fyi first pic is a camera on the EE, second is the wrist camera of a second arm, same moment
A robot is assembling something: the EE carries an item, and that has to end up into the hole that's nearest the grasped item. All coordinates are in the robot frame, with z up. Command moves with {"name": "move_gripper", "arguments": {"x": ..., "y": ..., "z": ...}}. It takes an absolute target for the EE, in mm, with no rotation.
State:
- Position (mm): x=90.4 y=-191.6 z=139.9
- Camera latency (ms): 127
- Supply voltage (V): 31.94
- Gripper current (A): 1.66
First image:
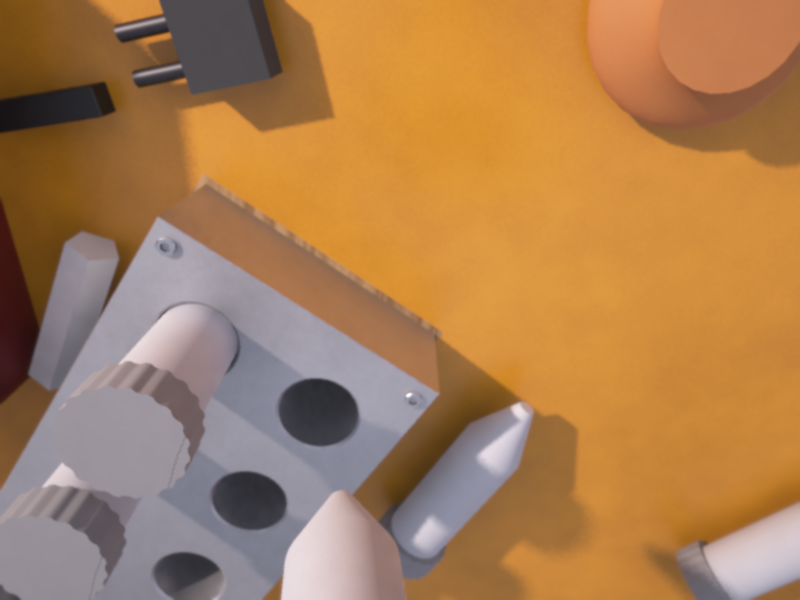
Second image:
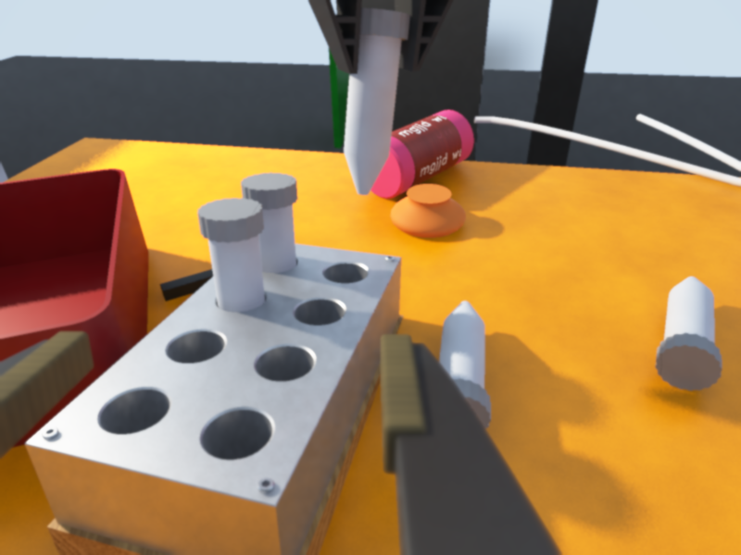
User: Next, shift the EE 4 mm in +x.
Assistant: {"name": "move_gripper", "arguments": {"x": 94.4, "y": -191.6, "z": 139.9}}
